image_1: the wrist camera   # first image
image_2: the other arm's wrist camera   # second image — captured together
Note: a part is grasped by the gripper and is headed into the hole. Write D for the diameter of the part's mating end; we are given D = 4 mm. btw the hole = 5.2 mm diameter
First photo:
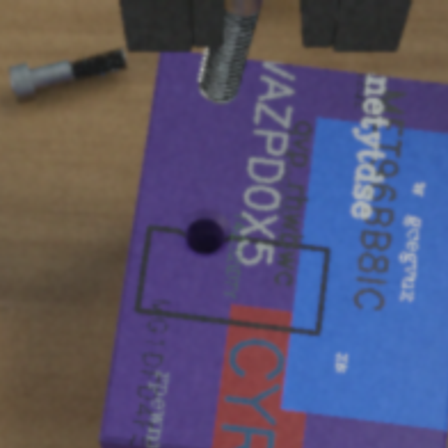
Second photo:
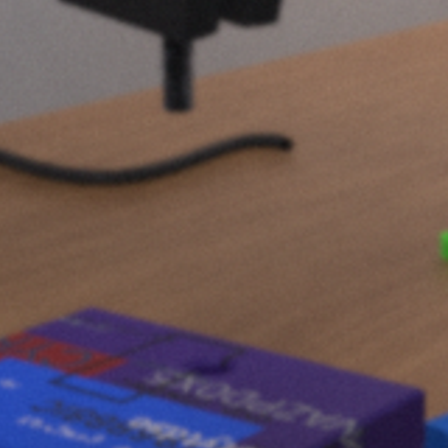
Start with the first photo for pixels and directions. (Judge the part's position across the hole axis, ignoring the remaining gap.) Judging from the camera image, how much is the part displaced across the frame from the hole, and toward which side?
1.1 mm toward the right
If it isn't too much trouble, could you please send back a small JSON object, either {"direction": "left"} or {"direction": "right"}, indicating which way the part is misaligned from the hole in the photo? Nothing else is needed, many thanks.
{"direction": "right"}
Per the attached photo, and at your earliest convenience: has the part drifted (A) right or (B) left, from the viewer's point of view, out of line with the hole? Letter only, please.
A
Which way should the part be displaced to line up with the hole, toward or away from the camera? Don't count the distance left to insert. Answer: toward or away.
away
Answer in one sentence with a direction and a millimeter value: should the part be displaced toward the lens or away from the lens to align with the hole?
It should be displaced 3.6 mm away from the lens.
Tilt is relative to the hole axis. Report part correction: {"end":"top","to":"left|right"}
{"end":"top","to":"left"}
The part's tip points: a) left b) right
a
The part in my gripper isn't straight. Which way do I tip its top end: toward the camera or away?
Toward the camera.
